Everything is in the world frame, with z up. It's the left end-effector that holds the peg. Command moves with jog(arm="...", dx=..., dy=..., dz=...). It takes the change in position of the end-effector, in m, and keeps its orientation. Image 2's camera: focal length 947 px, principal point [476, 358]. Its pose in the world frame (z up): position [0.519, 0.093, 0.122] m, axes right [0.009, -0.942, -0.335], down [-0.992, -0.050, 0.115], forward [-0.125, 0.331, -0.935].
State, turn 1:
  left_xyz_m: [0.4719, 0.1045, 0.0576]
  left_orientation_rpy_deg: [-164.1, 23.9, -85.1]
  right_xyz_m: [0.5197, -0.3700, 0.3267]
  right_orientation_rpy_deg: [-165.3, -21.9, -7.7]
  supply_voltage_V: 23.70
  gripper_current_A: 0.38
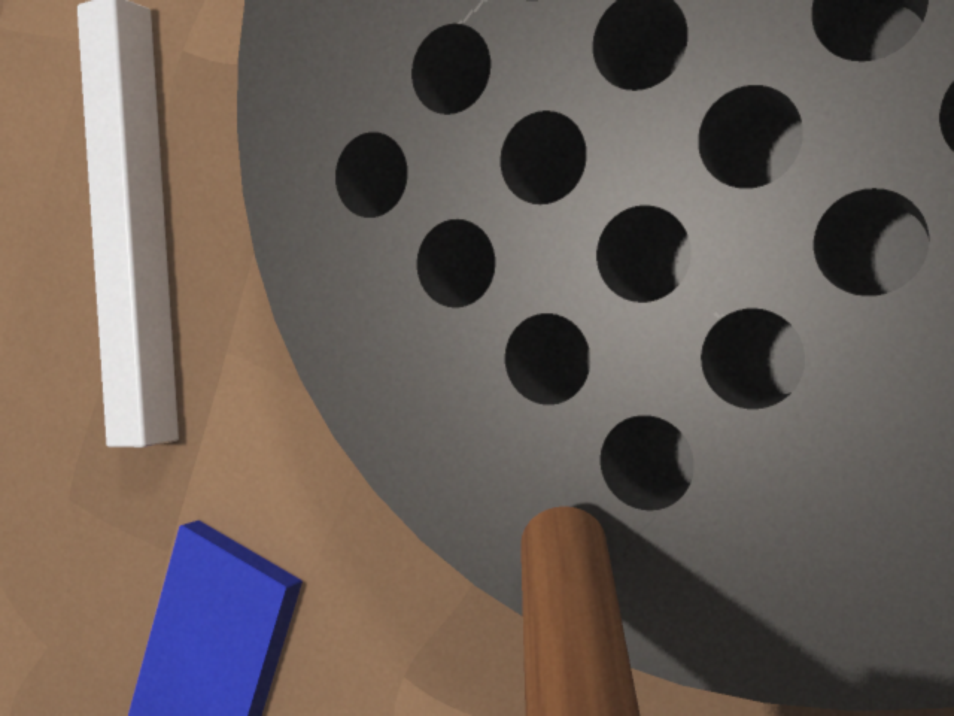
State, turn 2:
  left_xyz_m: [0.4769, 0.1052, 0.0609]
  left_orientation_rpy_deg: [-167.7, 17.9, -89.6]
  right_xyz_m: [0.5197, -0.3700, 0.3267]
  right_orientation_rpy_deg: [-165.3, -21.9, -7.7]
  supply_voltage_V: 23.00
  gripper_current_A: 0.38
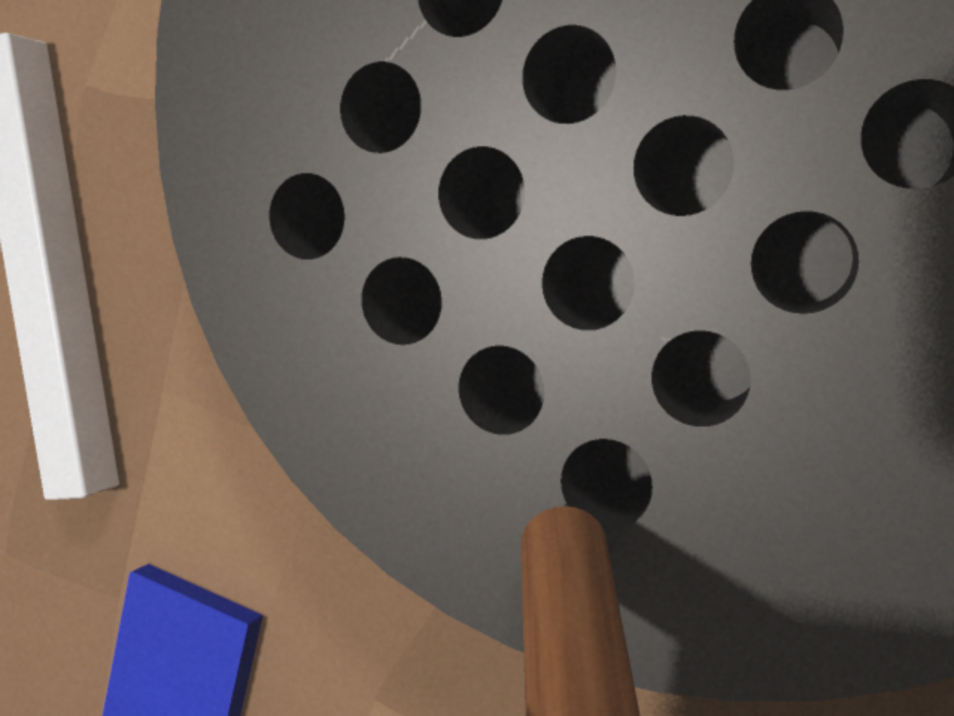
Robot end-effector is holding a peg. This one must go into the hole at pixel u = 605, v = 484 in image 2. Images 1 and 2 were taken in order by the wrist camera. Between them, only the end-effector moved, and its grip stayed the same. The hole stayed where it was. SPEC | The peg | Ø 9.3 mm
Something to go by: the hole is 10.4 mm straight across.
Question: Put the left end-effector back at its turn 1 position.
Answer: jog(arm="left", dx=-0.0050, dy=-0.0007, dz=-0.0033)
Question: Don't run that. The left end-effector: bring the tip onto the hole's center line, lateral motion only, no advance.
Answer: jog(arm="left", dx=0.0059, dy=-0.0036, dz=0.0000)
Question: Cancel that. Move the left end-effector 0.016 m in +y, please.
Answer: jog(arm="left", dx=0.0000, dy=0.0160, dz=0.0000)
